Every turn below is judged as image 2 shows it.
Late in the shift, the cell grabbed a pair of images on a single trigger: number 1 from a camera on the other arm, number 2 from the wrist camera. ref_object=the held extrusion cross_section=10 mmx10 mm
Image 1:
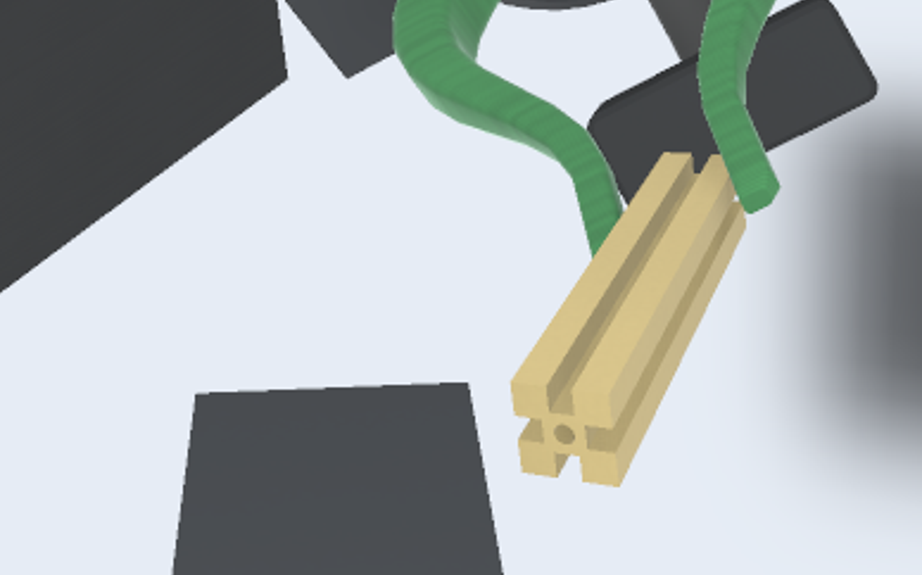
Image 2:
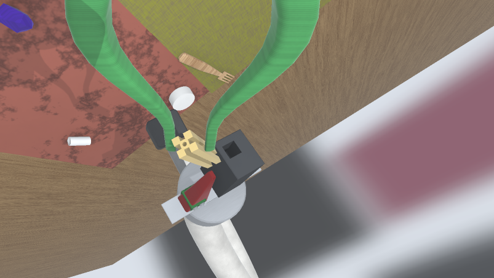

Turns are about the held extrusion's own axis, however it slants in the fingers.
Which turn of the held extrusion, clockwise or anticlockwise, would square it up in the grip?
clockwise

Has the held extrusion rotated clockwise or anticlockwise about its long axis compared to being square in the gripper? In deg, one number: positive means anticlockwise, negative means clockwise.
24
